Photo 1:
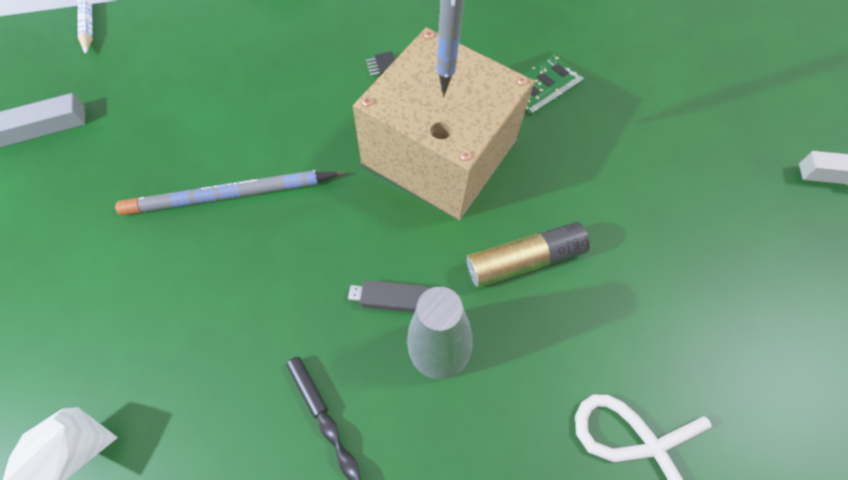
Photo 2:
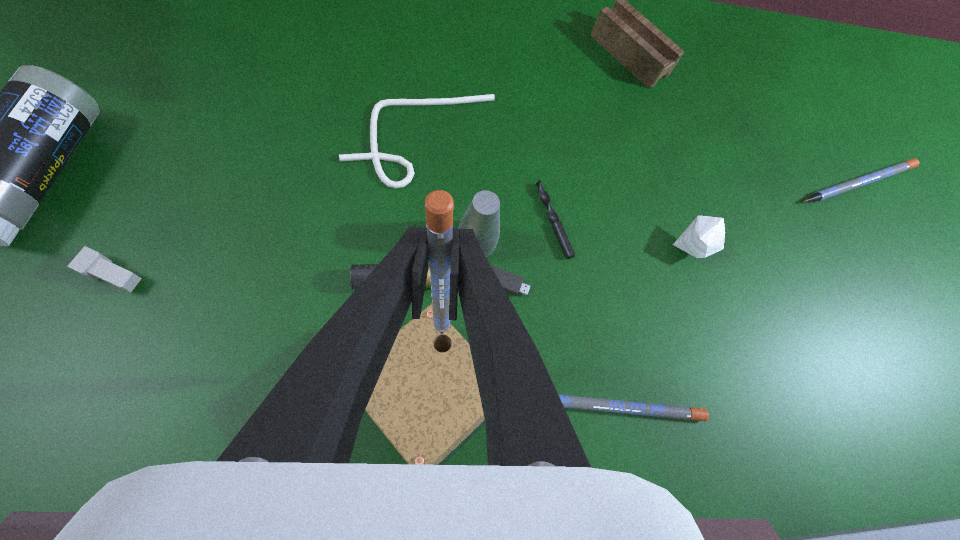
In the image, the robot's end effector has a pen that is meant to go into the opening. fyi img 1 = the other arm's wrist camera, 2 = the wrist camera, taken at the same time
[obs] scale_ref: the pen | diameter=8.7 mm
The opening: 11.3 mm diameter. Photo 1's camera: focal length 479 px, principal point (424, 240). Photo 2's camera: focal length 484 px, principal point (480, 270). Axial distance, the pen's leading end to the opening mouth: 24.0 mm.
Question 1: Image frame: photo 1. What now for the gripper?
It's lined up and straight, so guide it straight in.
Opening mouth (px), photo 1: (440, 130)
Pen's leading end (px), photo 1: (443, 97)
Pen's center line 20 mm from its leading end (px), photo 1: (446, 64)
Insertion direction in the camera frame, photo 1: [-0.03, 0.43, 0.90]
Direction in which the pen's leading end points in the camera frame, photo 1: [-0.03, 0.43, 0.90]
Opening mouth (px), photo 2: (442, 343)
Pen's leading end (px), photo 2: (442, 333)
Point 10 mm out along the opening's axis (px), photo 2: (442, 338)
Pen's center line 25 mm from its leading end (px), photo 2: (441, 318)
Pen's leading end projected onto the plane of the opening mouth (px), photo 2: (442, 344)
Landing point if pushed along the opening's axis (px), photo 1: (440, 129)
